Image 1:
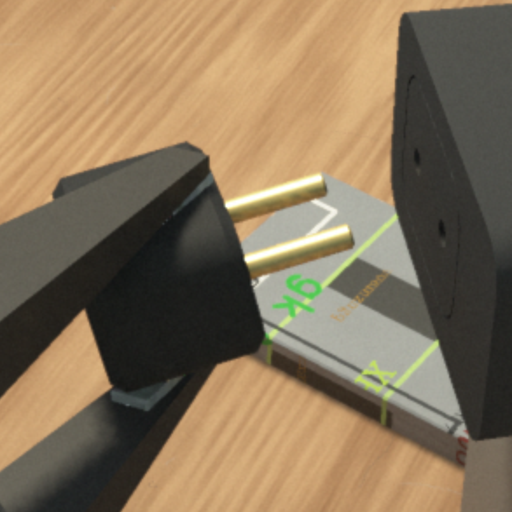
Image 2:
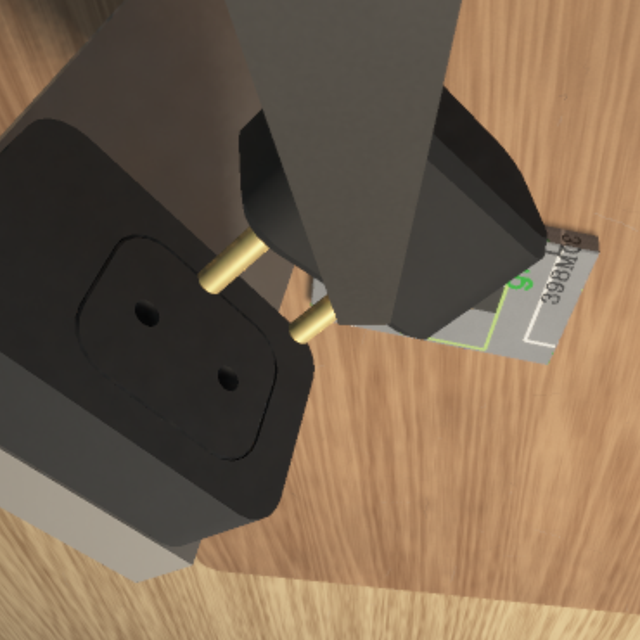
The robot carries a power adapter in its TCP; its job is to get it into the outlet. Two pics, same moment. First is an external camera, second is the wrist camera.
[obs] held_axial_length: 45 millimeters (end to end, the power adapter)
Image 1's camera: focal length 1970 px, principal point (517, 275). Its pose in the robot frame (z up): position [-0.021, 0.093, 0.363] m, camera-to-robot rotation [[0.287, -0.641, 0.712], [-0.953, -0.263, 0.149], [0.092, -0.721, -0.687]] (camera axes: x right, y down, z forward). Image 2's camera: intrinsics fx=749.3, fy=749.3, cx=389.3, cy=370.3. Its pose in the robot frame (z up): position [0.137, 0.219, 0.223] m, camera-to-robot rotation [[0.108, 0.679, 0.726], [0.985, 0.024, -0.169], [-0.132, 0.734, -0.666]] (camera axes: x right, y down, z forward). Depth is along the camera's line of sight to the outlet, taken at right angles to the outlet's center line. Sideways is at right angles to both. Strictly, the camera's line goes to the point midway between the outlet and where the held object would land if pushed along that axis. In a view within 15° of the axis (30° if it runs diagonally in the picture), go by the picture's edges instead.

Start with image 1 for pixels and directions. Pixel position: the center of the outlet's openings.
(429, 196)

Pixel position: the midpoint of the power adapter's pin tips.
(337, 209)

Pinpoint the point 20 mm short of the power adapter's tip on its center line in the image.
(225, 243)

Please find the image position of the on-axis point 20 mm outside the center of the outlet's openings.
(315, 208)

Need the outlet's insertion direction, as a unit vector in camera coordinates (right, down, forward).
[0.96, -0.11, 0.25]

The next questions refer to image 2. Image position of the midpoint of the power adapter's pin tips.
(253, 310)

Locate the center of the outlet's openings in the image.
(189, 347)

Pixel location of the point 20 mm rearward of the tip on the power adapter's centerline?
(338, 240)

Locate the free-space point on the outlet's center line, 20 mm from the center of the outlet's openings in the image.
(267, 303)

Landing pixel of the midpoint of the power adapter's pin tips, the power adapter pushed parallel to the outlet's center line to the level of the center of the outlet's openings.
(191, 344)

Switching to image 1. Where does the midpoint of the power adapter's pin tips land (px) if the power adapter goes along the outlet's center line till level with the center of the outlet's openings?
(428, 199)

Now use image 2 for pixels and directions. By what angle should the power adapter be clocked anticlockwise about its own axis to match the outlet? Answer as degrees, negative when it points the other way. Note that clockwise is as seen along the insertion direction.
-13

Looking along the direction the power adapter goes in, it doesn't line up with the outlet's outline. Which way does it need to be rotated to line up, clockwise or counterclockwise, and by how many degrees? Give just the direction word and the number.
clockwise 13

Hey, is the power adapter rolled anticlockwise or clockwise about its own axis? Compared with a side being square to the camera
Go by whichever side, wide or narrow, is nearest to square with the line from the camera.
Anticlockwise

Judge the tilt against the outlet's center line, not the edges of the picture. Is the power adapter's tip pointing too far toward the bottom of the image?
Yes

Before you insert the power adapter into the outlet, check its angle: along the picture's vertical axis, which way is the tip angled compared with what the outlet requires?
Down

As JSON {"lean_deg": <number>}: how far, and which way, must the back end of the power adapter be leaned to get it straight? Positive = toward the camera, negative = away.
{"lean_deg": 6}

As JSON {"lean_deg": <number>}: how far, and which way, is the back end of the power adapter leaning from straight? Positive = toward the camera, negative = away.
{"lean_deg": -6}

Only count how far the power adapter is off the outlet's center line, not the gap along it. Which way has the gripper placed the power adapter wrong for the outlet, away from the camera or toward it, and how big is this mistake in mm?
Away from the camera, 1 mm.

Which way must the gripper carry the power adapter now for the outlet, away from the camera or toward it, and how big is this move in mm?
Toward the camera, 1 mm.
